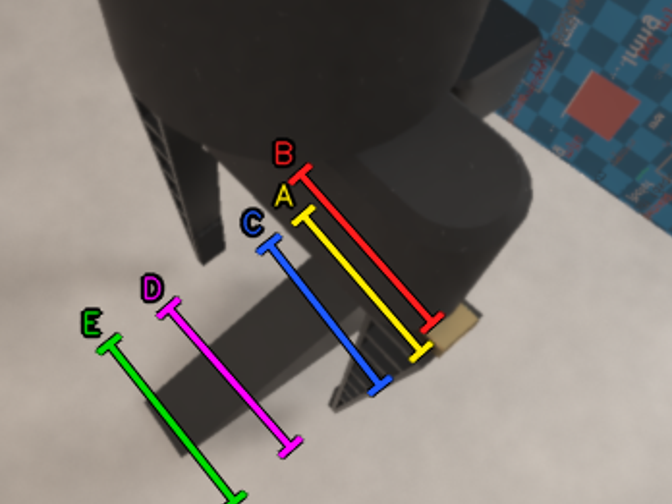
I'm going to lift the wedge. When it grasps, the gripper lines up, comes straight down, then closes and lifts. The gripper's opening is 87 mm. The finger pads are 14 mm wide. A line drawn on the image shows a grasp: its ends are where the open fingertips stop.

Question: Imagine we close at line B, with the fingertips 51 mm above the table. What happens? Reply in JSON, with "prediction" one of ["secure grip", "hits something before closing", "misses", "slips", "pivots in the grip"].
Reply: {"prediction": "misses"}
